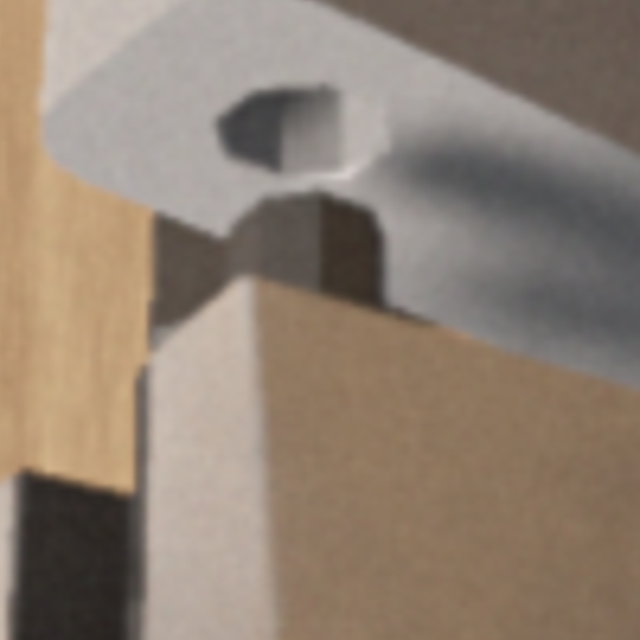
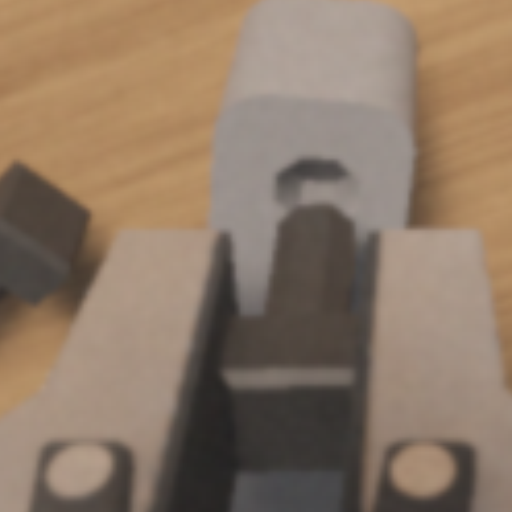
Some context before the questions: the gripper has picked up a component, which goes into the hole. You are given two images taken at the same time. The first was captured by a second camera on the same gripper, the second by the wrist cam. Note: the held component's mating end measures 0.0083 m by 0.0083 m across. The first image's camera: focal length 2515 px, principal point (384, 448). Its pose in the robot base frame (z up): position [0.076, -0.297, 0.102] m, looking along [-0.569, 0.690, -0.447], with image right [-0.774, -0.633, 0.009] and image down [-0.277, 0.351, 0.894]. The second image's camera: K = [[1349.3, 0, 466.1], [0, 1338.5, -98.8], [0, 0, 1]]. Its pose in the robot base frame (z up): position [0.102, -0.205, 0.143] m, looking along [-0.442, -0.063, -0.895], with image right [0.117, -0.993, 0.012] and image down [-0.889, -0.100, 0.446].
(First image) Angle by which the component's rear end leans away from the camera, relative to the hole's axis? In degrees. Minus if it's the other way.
-1

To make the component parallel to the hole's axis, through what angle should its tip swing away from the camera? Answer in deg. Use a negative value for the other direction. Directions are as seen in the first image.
-1

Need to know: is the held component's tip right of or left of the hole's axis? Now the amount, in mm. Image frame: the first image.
right, 0.4 mm

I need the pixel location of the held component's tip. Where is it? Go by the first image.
(309, 229)

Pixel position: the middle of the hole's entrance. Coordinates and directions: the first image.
(301, 135)

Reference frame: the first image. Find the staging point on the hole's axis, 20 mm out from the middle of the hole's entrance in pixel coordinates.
(299, 448)

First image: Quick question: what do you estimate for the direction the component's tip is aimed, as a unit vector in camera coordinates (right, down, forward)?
[0.00, -0.89, 0.46]

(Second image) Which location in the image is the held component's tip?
(317, 232)

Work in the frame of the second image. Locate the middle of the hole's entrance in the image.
(316, 192)

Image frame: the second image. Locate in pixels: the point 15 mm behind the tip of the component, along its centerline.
(306, 331)

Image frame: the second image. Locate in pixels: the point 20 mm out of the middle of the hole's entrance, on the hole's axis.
(298, 320)

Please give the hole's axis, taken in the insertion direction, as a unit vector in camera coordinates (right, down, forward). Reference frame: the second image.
[-0.01, -0.45, 0.89]

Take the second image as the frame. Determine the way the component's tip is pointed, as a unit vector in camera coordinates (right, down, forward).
[-0.02, -0.43, 0.90]

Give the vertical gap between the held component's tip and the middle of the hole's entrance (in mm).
6.7 mm

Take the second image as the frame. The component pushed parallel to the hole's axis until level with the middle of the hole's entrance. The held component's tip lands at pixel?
(322, 193)

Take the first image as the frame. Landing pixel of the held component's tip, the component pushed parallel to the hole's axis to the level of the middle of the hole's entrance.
(309, 129)

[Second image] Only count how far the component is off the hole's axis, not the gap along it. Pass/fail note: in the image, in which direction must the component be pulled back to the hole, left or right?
Left
